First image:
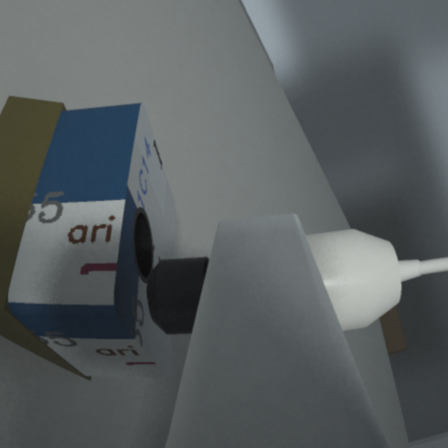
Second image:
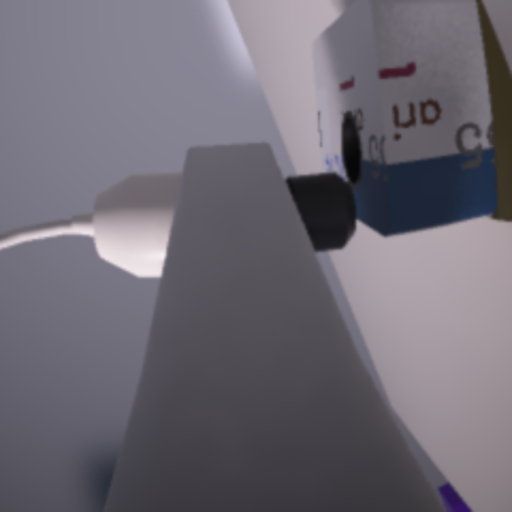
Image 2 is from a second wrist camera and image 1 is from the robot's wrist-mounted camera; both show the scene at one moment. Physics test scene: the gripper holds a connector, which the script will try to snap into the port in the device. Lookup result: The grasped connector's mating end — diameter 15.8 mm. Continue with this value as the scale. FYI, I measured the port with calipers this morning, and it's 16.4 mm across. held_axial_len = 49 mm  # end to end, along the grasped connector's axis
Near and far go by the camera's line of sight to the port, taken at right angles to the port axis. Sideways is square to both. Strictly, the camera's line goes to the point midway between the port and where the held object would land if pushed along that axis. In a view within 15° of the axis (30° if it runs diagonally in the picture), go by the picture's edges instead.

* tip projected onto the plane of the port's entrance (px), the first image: (124, 298)
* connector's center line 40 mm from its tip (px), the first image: (349, 279)
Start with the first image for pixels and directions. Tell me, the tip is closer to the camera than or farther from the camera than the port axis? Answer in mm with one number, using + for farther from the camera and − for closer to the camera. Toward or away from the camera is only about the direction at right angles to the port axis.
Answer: -18.8
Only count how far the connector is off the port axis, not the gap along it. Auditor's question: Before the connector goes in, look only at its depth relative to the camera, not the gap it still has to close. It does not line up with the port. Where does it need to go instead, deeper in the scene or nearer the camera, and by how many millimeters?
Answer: Deeper in the scene, 18.8 mm
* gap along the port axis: 6.4 mm
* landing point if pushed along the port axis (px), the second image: (379, 204)
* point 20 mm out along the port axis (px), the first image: (223, 239)
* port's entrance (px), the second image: (351, 150)
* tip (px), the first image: (154, 297)
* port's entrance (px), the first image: (143, 245)
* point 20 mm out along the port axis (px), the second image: (268, 158)
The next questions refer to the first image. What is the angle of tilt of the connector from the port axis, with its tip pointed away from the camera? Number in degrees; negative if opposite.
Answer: 0
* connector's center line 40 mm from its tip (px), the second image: (146, 224)
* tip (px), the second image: (349, 208)
